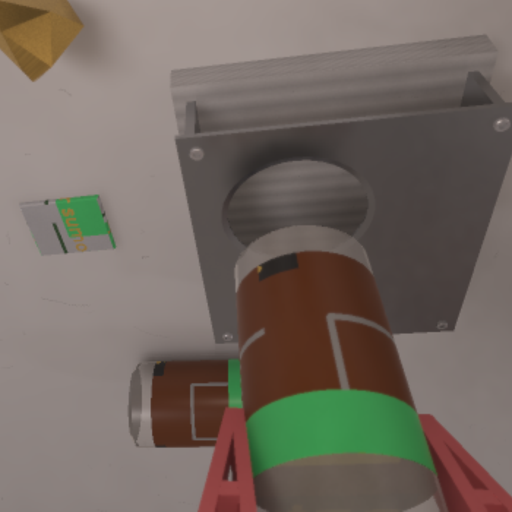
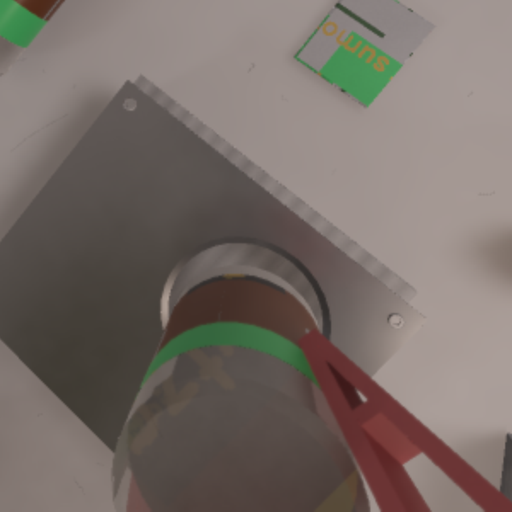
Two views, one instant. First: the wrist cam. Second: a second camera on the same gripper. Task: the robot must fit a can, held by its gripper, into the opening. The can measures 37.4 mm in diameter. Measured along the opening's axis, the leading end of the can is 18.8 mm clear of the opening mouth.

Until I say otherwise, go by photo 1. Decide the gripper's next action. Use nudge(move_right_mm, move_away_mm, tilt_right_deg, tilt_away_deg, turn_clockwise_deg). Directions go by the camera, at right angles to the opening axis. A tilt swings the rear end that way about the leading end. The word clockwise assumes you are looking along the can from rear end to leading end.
nudge(1.9, -0.6, 0, 0, 0)
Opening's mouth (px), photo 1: [297, 215]
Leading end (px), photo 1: [299, 265]
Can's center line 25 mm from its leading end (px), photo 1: [314, 344]
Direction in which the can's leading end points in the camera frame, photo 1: [0.02, -0.63, 0.77]
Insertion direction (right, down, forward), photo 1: [0.02, -0.63, 0.77]
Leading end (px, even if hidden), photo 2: [243, 335]
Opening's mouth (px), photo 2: [242, 318]
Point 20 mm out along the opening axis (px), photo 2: [241, 344]
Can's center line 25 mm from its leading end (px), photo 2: [240, 376]
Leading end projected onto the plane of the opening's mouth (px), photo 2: [244, 311]
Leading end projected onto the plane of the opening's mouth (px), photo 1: [291, 218]
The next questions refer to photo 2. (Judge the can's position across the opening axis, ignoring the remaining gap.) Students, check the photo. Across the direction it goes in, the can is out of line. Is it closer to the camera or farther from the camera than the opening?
Closer
